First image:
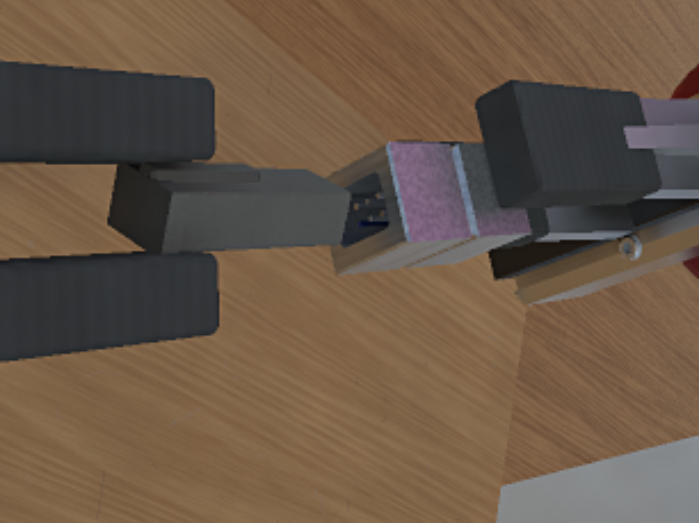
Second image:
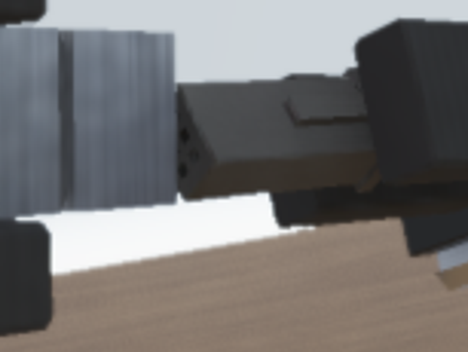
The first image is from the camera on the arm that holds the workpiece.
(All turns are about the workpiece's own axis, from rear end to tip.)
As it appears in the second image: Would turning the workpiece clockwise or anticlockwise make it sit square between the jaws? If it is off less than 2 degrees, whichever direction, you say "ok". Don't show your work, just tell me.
clockwise
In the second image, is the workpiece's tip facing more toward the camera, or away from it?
toward
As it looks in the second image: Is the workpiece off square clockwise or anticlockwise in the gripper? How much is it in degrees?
20 degrees anticlockwise
